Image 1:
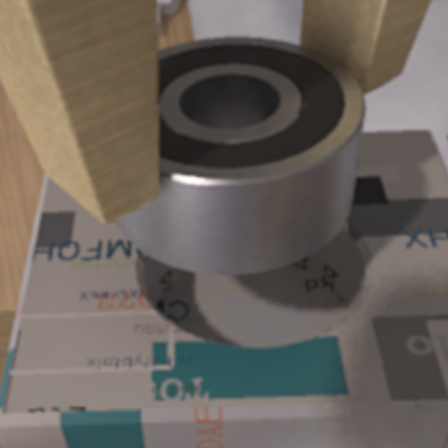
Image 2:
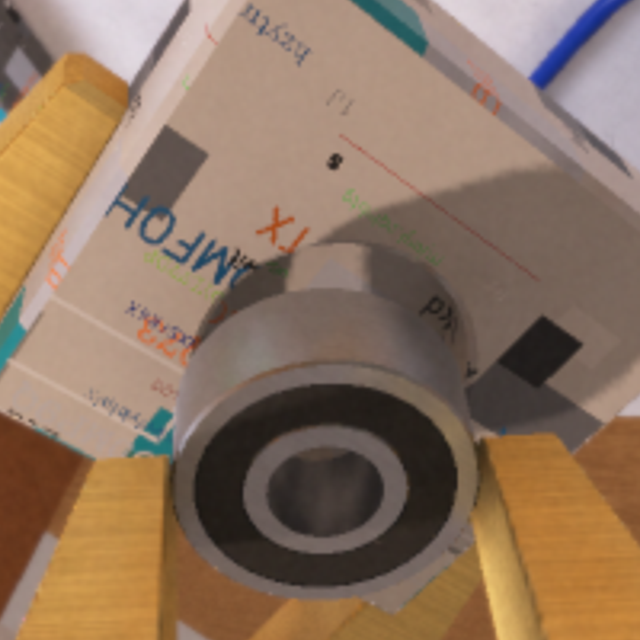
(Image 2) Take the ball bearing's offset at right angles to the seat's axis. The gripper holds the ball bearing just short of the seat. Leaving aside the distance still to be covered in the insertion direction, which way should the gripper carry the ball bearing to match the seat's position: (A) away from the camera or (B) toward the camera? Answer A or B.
A

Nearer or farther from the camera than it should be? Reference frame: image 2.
nearer

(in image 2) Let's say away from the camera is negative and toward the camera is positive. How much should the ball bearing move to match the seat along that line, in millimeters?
-2.2 mm

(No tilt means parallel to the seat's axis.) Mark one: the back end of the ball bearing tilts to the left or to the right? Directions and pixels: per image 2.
left

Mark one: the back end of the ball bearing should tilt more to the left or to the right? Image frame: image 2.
right

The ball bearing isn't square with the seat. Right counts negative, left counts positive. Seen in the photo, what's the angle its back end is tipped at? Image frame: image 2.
2°

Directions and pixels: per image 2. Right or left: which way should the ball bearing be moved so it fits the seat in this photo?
right

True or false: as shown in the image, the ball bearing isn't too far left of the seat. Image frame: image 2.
False
